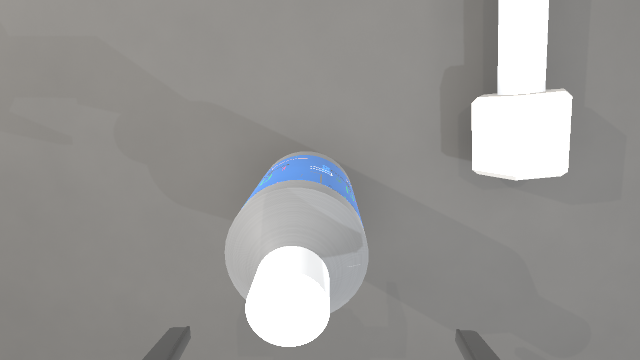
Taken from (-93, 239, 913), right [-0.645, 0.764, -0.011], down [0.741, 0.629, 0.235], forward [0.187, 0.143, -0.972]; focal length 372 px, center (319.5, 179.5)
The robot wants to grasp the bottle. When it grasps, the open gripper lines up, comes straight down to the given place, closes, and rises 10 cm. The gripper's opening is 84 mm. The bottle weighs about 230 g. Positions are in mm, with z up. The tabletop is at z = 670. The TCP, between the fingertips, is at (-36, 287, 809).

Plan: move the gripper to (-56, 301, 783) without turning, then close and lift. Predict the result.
A finger hits the bottle on the way in.

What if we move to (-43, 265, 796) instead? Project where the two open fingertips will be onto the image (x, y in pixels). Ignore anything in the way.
(162, 253) and (409, 255)

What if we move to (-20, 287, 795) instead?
(179, 335) and (410, 338)

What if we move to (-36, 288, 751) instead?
(234, 254) and (413, 255)

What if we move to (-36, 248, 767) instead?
(148, 212) and (351, 214)
